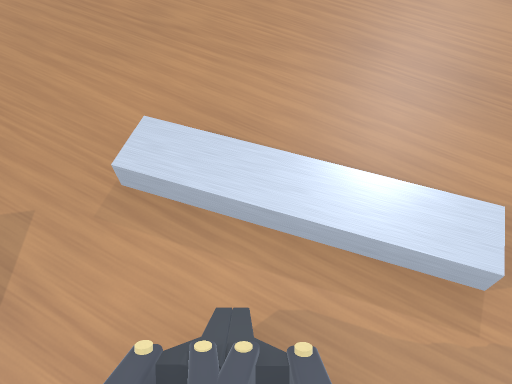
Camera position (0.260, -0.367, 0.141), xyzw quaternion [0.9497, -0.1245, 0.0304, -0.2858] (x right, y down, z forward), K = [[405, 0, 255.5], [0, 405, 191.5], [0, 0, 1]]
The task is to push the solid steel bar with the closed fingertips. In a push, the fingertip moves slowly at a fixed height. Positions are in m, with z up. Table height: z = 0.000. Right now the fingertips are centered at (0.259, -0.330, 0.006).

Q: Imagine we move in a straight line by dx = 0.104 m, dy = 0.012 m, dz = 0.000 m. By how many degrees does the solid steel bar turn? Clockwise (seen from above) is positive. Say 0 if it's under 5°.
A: -16

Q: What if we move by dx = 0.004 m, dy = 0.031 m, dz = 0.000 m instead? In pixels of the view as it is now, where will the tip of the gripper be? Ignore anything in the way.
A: (225, 243)
